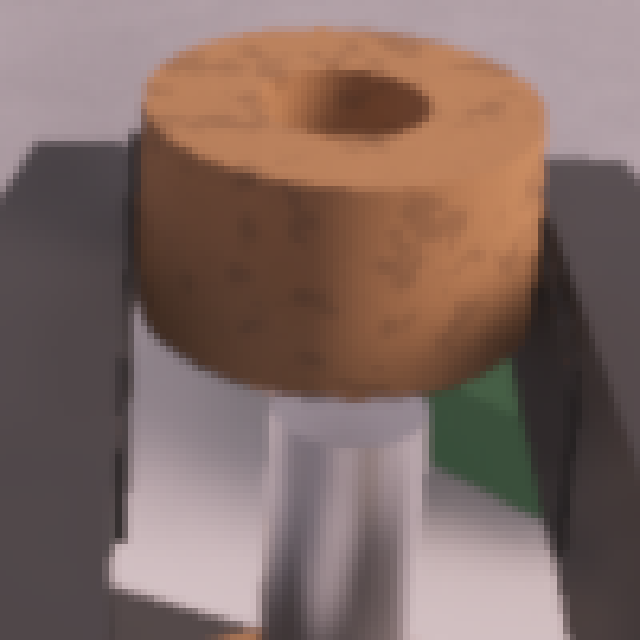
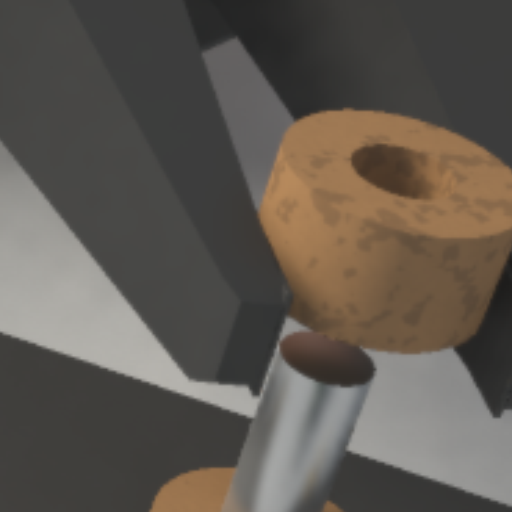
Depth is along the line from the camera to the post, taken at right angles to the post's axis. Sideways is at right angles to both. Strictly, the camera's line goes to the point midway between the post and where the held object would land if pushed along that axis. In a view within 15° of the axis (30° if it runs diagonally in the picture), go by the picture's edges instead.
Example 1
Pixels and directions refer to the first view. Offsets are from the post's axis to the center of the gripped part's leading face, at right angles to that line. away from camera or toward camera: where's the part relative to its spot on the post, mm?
toward camera, 1.6 mm

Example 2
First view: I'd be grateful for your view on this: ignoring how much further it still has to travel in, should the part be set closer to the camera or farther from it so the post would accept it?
farther

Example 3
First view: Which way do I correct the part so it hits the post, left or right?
right

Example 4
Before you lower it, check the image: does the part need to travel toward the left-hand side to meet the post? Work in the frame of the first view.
No
